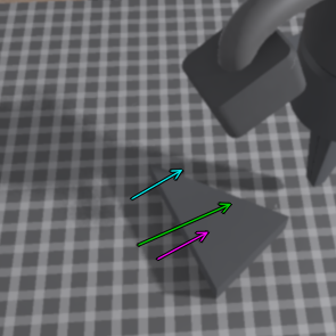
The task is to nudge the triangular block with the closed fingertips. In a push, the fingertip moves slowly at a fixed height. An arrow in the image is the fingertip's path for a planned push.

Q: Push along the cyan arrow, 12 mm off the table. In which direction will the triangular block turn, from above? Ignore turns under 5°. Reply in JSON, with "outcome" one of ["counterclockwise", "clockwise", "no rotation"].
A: {"outcome": "clockwise"}

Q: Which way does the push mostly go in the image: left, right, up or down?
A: right

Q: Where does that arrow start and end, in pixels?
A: From (131, 198) to (181, 170)
